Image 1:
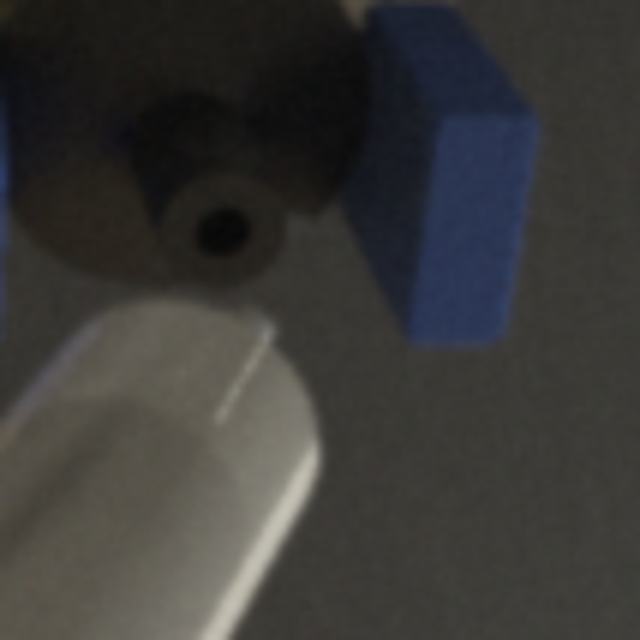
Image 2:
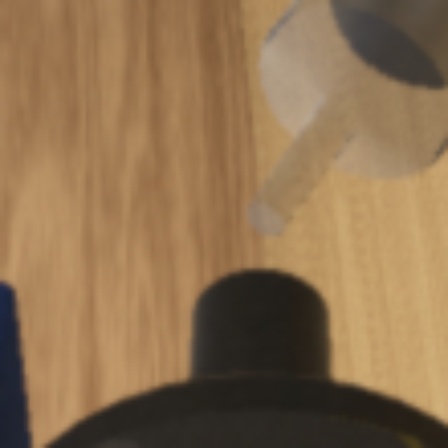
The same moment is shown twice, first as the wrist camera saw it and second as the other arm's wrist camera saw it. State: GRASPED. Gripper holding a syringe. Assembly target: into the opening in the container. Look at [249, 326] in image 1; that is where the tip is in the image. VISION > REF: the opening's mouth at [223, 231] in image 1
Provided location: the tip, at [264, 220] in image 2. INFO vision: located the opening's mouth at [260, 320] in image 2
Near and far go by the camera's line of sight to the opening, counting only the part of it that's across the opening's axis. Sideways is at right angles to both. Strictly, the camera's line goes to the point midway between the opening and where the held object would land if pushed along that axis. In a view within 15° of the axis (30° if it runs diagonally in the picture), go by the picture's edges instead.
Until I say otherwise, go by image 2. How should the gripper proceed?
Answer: Tilt the syringe's back end 26 degrees to the left and 4 degrees away from the viewer, pivoting on its tip. Shift the syringe 2 mm toward the viewer. Then slide it straight in.
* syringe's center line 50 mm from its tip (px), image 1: [52, 611]
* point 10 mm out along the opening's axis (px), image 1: [244, 283]
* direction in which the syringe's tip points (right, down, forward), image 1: [0.44, -0.38, 0.81]
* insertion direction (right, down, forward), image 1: [0.00, -0.48, 0.88]
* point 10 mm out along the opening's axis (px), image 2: [260, 242]
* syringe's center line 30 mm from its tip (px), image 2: [389, 45]
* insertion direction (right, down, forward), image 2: [0.00, 0.53, -0.85]
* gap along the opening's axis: 15 mm
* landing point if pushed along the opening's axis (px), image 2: [265, 333]
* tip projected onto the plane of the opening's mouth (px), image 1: [217, 247]
